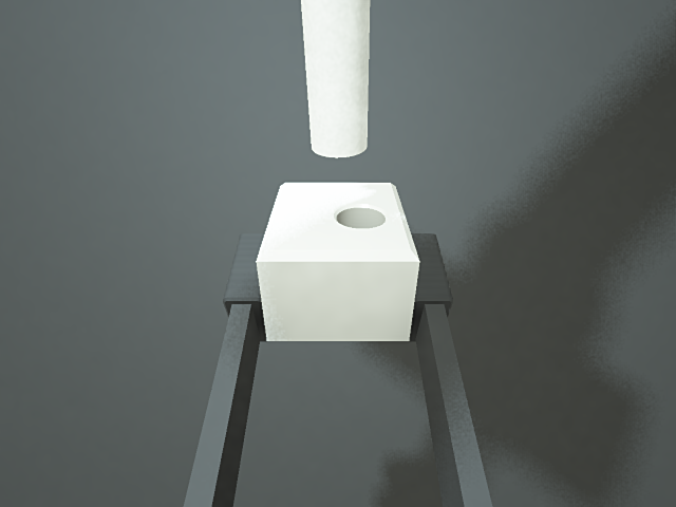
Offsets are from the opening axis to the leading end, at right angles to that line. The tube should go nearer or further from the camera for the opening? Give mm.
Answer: Further, 3 mm.
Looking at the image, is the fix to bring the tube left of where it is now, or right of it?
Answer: The fix is to bring it right.
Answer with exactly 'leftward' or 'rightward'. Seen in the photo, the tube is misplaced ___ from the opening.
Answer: leftward
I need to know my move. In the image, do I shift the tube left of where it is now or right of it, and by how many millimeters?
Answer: Right of it, 5 mm
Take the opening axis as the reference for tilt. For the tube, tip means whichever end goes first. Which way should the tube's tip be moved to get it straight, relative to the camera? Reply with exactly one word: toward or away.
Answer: toward
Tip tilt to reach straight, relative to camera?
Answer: 6° toward the camera.
